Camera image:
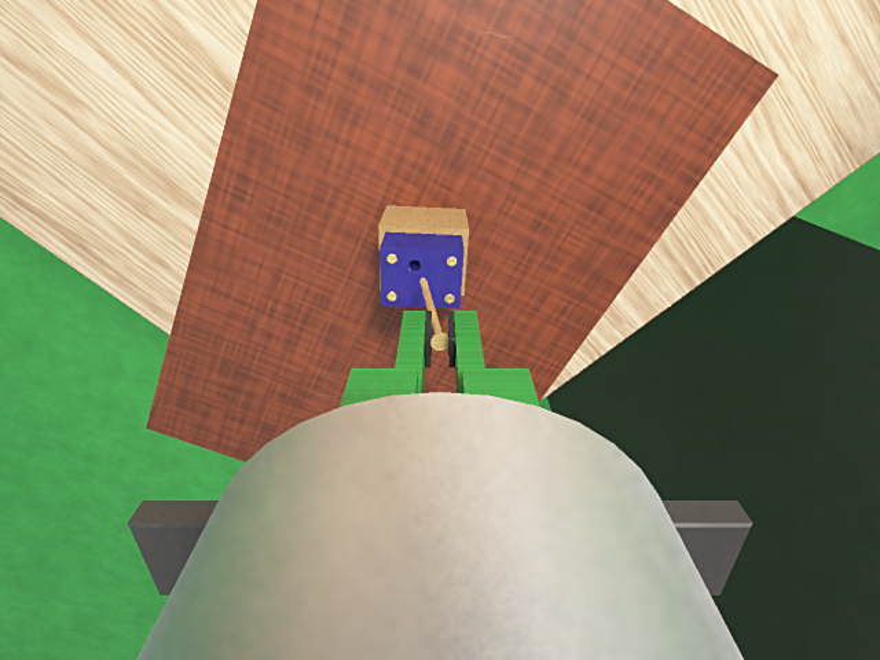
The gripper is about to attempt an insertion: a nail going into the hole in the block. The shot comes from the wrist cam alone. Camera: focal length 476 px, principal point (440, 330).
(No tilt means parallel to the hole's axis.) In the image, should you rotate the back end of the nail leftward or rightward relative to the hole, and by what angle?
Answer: Leftward, 7.7°
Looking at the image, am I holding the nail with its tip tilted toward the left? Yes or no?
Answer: Yes
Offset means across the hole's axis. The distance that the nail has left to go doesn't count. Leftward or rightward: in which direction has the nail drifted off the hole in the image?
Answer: Rightward
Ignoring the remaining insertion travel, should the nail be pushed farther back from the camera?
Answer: Yes.
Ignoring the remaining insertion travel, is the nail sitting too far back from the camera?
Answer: No.
